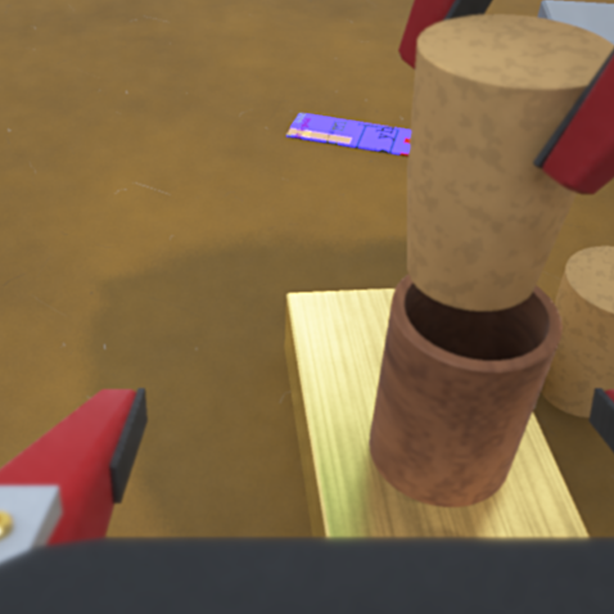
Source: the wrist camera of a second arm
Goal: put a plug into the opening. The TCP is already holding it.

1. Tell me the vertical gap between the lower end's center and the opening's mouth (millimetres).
10.9 mm
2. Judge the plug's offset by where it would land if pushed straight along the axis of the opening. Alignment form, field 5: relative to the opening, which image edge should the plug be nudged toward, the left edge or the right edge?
Right edge
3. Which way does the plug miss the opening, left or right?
left
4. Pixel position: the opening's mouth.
(476, 310)
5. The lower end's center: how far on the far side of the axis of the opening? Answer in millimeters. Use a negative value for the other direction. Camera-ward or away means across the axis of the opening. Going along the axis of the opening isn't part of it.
-2.7
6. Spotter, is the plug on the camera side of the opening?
Yes
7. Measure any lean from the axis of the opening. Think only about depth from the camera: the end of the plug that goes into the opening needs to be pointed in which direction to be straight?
Away from the camera
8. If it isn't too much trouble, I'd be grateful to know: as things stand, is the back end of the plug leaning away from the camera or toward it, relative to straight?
Away
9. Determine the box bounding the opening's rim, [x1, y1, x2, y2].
[404, 266, 549, 360]
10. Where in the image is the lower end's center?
(470, 271)
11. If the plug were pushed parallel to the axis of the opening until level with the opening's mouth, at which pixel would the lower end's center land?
(459, 315)
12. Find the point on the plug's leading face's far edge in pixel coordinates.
(480, 237)
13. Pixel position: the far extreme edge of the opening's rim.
(486, 268)
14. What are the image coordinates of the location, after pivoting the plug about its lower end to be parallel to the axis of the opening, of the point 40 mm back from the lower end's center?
(524, 55)
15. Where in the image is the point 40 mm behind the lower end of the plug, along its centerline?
(517, 51)
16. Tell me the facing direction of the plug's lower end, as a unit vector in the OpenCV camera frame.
[0.00, 0.75, 0.66]
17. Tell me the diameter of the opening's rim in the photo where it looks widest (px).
148 px
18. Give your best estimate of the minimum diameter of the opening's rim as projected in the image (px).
91 px
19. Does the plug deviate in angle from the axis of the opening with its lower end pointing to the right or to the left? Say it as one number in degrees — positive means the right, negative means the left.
2
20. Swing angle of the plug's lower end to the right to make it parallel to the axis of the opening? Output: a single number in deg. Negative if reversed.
-2
